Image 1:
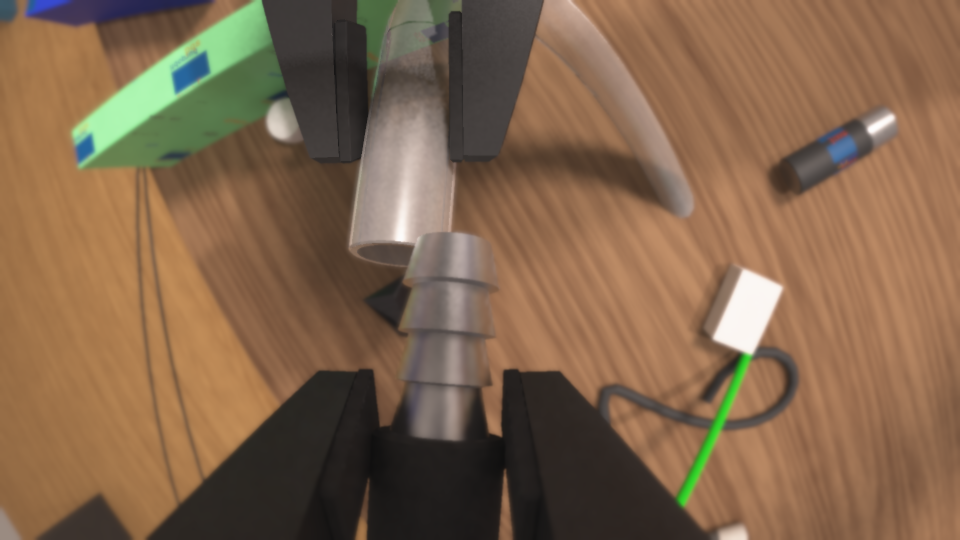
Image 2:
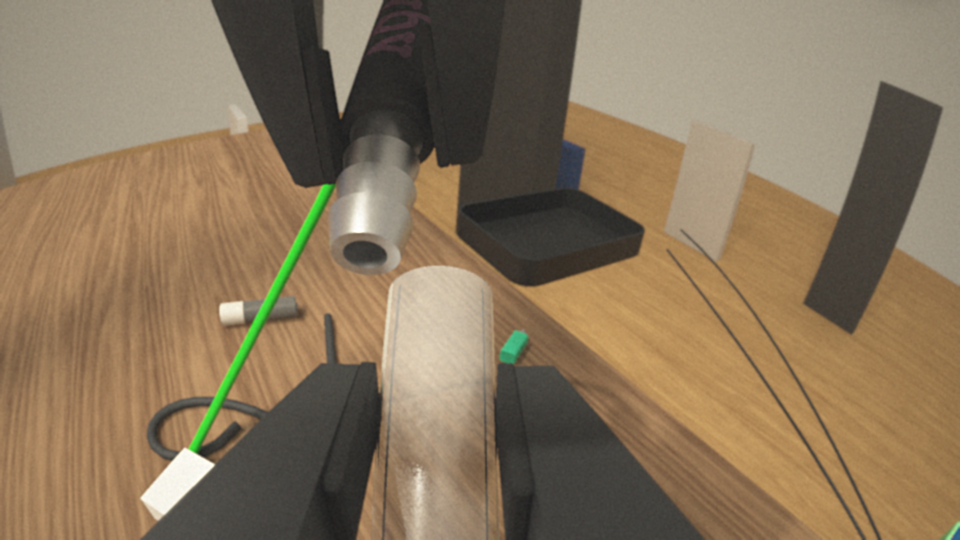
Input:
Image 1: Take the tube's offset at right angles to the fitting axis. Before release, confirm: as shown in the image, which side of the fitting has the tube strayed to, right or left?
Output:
Left
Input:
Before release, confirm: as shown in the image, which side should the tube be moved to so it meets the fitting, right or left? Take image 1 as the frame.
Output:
Right
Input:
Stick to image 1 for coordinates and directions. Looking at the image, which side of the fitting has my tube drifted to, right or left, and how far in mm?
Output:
Left, 8 mm
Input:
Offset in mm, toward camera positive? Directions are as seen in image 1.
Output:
-11 mm
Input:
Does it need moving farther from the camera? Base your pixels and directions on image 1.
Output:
No.
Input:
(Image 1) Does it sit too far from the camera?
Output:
Yes.
